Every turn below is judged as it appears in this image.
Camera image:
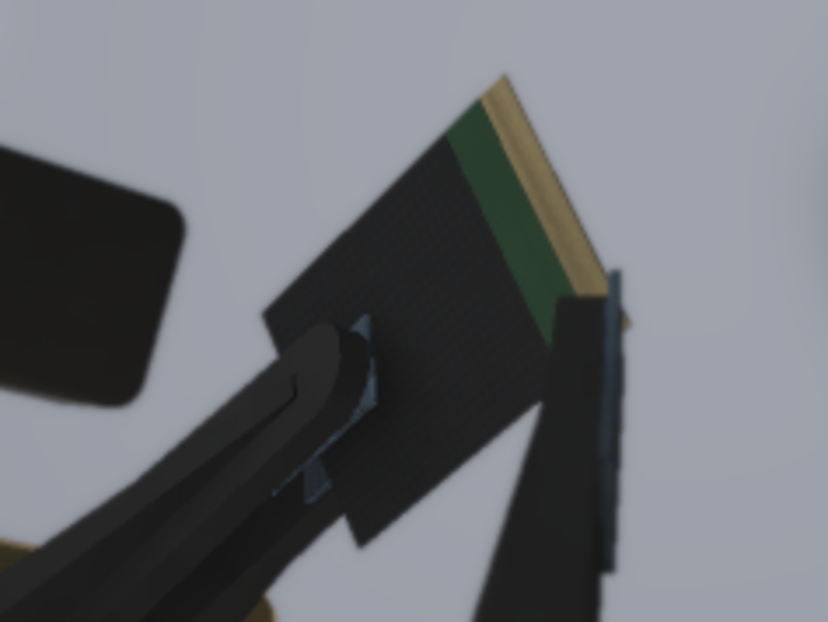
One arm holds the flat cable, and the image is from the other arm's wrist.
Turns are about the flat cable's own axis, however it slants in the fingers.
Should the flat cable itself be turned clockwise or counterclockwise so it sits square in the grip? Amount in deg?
21.4° clockwise
